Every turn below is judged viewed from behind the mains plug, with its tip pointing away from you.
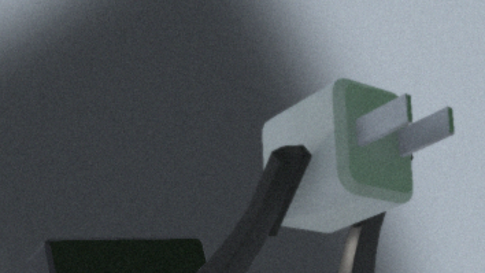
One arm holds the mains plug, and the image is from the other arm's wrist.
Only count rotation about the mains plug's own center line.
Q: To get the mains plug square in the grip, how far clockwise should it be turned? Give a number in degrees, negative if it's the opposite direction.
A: +12
